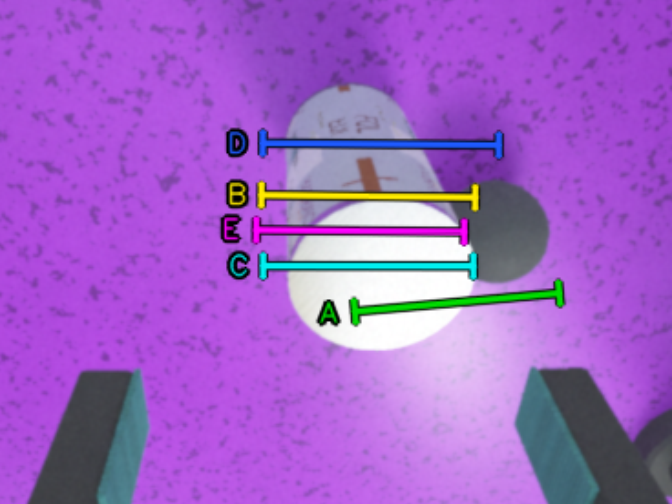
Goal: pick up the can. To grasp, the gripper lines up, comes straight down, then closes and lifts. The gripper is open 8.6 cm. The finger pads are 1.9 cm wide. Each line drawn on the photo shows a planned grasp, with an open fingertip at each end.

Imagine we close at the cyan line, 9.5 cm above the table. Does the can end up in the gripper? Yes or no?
Yes
